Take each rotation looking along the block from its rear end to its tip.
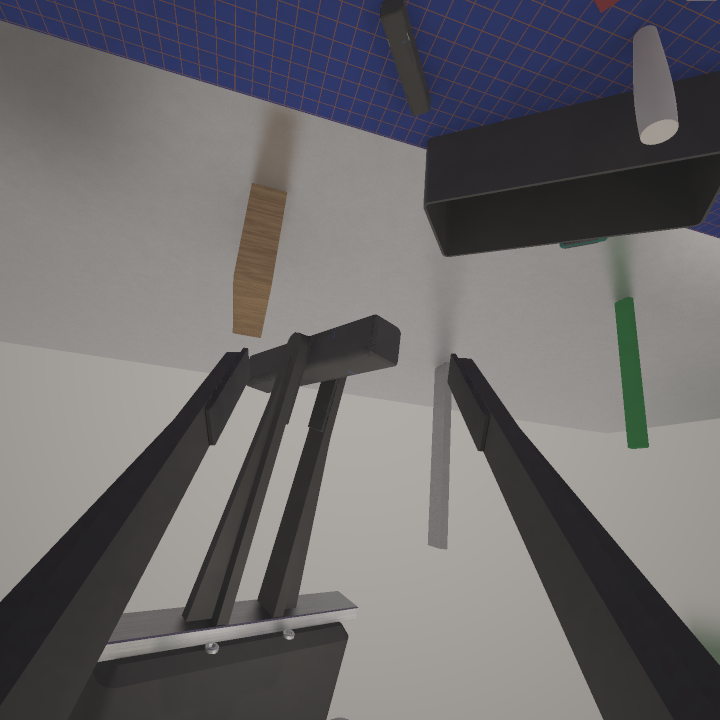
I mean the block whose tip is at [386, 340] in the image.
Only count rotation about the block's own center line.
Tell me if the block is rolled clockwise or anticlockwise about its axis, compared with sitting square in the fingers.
anticlockwise
